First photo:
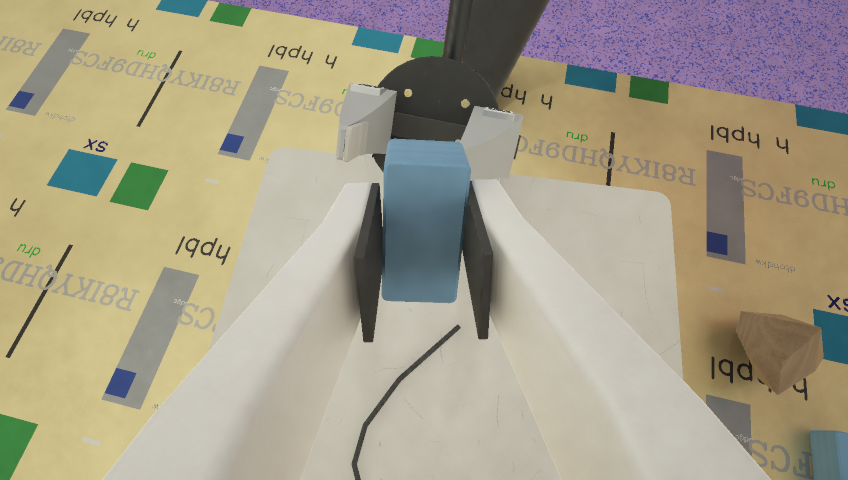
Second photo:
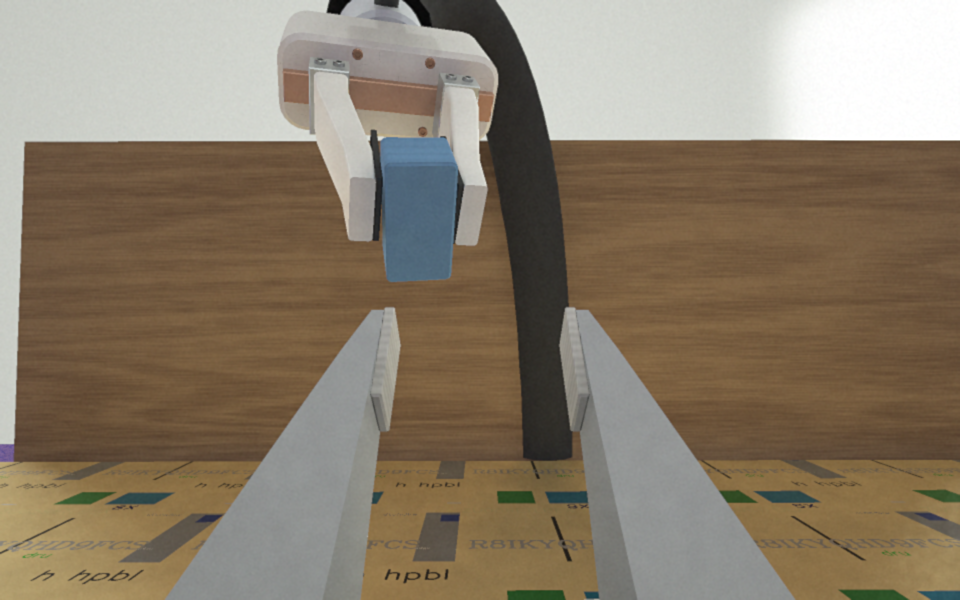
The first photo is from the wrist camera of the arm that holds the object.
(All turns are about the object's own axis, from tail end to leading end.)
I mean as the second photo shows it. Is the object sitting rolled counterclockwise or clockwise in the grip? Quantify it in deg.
5° counterclockwise
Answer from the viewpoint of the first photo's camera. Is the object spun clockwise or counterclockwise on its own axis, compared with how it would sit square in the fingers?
clockwise
